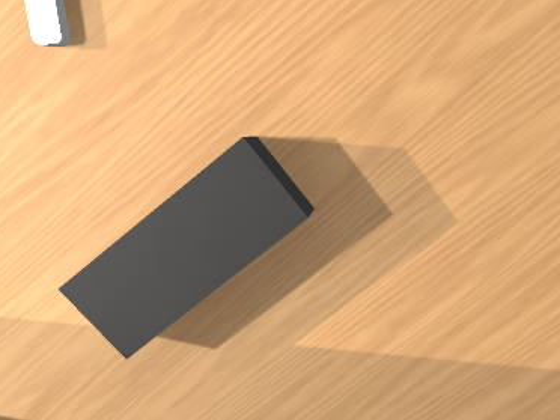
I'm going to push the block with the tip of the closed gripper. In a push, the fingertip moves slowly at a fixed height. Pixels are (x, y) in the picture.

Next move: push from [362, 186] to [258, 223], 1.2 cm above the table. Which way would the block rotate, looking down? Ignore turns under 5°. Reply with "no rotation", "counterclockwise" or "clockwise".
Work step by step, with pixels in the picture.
In the picture, it goes mostly left.
The center of mass is at [192, 246].
The push's line passes through the center of mass.
Pushing left, through the center of mass, slides it with almost no turn.
Answer: no rotation
